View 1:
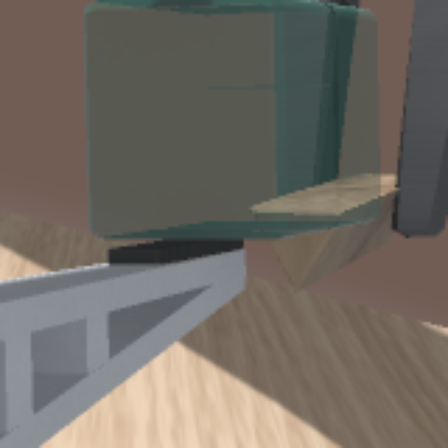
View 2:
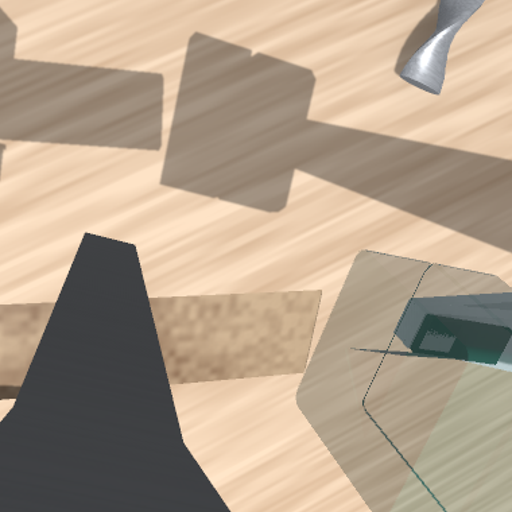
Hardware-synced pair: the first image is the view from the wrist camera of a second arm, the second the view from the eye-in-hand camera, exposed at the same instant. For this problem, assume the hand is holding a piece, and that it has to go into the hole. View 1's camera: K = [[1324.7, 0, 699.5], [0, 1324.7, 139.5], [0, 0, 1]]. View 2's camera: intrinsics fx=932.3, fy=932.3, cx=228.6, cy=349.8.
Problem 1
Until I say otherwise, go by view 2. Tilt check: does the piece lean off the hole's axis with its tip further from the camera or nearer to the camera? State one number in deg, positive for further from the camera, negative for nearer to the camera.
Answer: -2
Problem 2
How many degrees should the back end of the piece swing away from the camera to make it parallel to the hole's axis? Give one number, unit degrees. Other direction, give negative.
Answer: -2
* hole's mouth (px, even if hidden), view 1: [289, 116]
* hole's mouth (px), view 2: [371, 379]
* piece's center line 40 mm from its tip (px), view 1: [380, 201]
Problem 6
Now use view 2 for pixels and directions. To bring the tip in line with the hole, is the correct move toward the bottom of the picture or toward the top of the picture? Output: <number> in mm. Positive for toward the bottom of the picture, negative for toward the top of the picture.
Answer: 7
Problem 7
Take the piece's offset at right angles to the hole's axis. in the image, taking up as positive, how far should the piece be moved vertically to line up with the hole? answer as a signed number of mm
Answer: -7 mm
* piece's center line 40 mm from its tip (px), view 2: [13, 337]
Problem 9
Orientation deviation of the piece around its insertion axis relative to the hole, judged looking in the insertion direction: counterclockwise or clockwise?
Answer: counterclockwise
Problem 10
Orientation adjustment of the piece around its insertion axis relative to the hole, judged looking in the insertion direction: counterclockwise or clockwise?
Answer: clockwise
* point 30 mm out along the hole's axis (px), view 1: [391, 115]
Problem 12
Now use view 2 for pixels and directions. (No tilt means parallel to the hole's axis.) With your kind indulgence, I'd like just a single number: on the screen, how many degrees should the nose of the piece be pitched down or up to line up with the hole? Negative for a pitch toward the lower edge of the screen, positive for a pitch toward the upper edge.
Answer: -10°
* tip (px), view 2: [303, 319]
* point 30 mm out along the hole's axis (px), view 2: [152, 354]
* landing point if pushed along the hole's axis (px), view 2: [316, 321]
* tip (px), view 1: [295, 237]
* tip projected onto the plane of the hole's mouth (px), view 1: [286, 239]
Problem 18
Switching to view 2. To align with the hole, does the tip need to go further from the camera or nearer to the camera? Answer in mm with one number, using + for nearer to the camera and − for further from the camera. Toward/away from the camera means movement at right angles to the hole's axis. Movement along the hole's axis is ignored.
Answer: 14
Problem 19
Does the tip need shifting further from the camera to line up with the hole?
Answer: no
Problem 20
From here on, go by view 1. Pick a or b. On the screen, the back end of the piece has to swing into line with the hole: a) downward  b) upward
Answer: a
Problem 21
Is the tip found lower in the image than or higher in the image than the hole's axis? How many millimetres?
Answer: lower, 16 mm
